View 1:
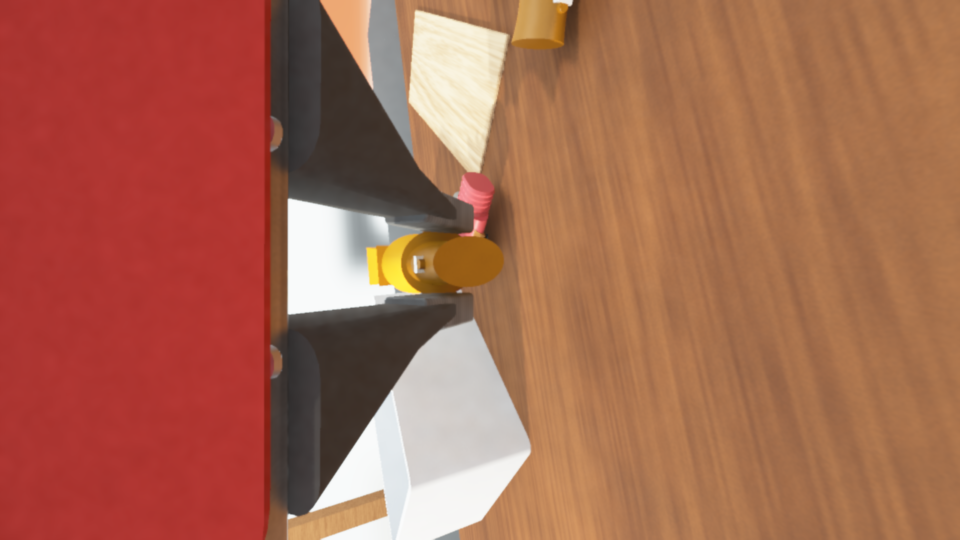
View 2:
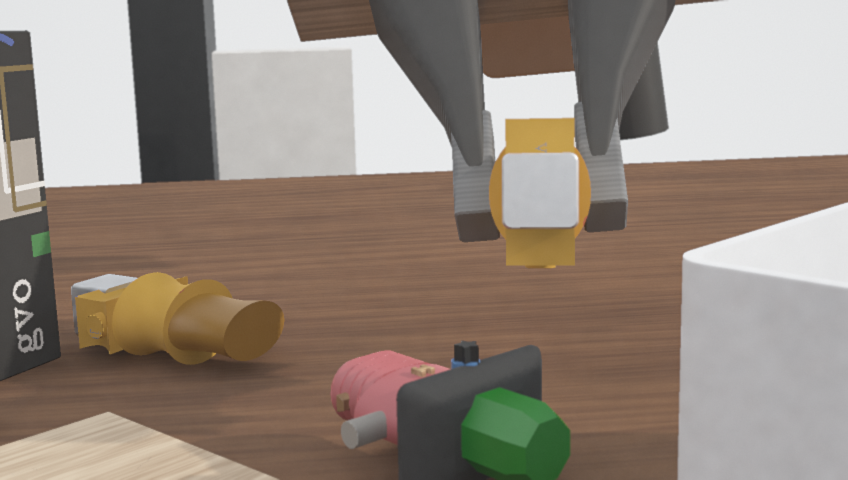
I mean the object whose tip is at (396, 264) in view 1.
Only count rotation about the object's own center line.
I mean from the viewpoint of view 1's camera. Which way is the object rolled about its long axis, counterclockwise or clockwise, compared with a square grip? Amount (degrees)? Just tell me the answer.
Counterclockwise, 4 degrees

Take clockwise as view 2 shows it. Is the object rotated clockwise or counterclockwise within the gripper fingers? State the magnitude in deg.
Clockwise, 4 degrees

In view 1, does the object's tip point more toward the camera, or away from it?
Away

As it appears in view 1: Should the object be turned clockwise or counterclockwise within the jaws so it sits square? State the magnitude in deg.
Clockwise, 4 degrees

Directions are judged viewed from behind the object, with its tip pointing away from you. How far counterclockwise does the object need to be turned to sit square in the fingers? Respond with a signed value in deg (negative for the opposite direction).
-4
